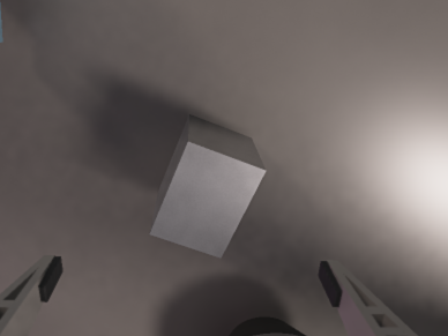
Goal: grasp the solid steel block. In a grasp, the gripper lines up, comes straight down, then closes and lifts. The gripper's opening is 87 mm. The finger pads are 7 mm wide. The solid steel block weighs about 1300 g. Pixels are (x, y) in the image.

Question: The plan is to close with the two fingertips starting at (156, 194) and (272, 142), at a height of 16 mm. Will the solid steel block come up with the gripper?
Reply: No
